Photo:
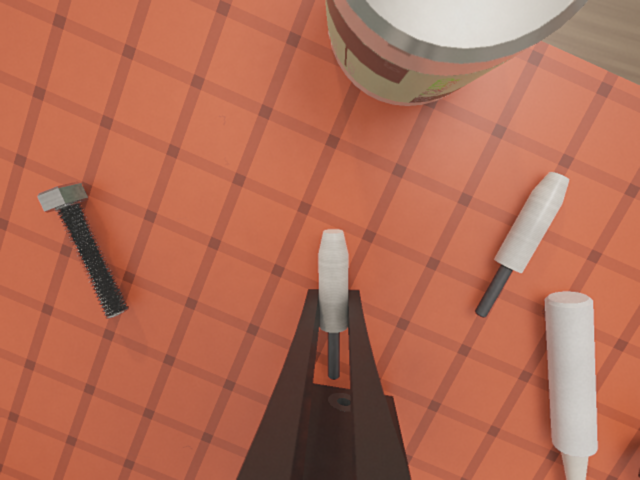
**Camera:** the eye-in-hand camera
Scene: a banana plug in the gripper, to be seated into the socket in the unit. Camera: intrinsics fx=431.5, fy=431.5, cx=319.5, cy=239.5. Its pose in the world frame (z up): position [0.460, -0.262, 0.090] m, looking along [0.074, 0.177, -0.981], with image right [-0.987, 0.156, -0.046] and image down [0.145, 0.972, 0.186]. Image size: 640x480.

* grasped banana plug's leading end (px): (333, 377)
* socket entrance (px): (344, 401)
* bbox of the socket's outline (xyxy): [337, 398, 350, 406]
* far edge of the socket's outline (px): (344, 398)
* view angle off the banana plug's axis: 59°
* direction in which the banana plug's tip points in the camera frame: [0.01, 0.97, 0.23]
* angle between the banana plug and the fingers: 90°
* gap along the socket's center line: 6 mm
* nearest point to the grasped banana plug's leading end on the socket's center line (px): (346, 385)
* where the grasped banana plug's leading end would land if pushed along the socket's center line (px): (331, 393)
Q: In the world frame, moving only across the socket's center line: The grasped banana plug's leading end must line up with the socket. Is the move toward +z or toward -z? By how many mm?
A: 3 mm +z
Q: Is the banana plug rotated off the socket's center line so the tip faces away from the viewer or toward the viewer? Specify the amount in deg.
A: 4° away
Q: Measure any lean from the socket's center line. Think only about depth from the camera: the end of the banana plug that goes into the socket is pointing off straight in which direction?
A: Away from the camera
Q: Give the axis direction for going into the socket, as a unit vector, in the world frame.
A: [0.30, 0.95, 0.00]
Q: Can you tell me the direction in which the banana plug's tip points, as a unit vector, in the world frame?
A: [0.15, 0.99, -0.05]
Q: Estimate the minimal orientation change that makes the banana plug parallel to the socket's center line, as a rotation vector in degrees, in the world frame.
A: [3, -1, -9]
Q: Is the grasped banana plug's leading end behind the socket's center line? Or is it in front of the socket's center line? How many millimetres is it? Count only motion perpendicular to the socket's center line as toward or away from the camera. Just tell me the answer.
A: 3 mm behind
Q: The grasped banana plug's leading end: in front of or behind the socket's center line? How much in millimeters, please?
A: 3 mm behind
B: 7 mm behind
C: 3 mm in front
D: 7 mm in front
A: A
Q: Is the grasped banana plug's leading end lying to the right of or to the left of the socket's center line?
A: left
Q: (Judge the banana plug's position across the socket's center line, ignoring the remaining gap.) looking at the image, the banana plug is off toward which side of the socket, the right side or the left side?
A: the left side
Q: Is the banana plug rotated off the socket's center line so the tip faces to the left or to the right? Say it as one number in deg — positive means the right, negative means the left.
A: 9
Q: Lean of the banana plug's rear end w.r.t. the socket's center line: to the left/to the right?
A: left
